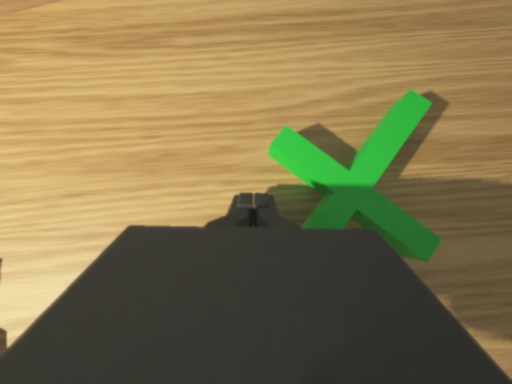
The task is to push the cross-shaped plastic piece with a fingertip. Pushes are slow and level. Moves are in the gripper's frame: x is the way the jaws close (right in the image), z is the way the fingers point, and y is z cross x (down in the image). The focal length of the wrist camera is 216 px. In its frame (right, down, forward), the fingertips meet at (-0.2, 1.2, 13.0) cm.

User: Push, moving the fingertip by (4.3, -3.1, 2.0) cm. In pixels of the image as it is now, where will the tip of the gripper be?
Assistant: (322, 154)

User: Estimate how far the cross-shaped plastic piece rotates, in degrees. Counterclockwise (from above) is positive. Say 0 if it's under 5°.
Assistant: -22
